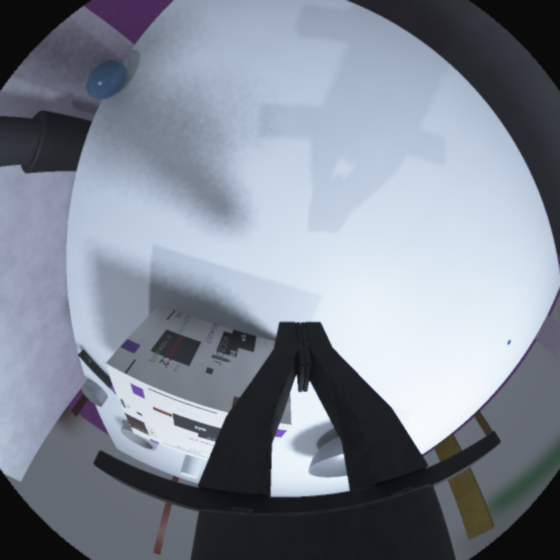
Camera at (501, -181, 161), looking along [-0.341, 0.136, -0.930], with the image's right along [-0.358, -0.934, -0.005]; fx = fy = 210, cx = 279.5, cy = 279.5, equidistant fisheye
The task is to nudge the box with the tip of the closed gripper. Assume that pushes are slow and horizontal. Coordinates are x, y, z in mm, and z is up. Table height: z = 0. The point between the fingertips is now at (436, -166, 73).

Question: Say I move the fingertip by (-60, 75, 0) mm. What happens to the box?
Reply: It slides, and turns clockwise by about 10° (seen from above).

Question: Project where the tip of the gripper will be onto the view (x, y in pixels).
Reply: (230, 416)
